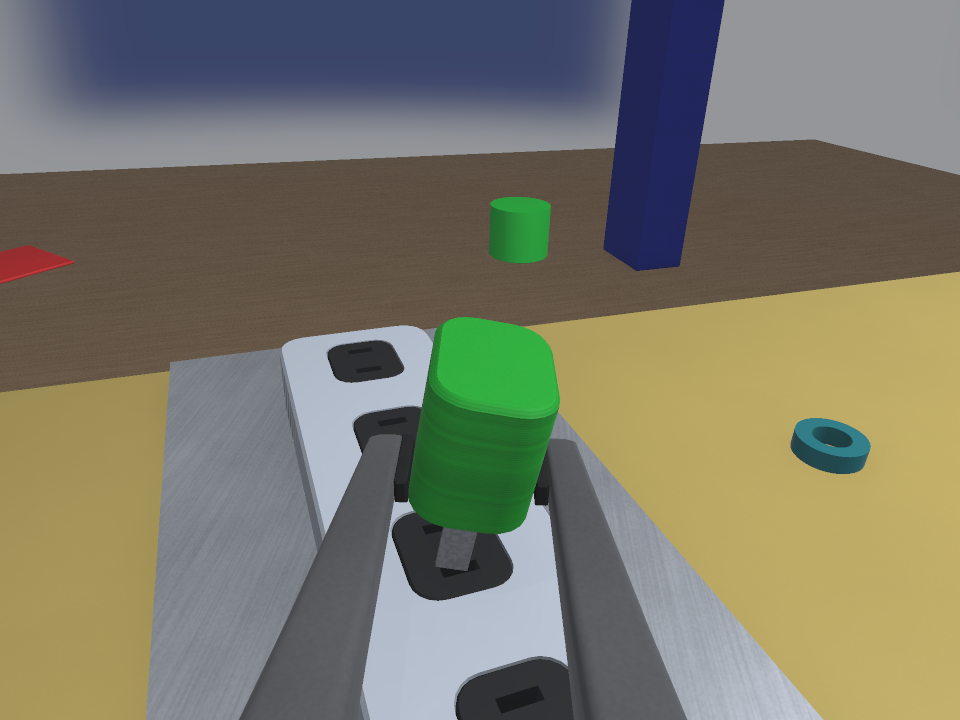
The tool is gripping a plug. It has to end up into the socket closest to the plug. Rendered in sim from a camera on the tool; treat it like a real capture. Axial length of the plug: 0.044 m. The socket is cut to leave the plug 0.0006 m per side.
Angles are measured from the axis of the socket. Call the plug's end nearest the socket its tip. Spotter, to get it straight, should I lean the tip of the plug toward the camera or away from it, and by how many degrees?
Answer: Toward the camera, 2.9°
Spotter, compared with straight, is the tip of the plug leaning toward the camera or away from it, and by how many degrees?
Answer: Away from the camera, 2.9°
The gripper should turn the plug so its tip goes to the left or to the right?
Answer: So the tip goes to the right.
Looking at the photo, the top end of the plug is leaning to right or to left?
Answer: right
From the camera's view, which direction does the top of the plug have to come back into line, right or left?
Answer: Left
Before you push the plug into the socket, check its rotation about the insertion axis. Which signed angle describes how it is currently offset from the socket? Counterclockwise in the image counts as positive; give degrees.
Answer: -20.3°
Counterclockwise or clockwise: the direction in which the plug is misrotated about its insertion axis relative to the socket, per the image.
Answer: clockwise
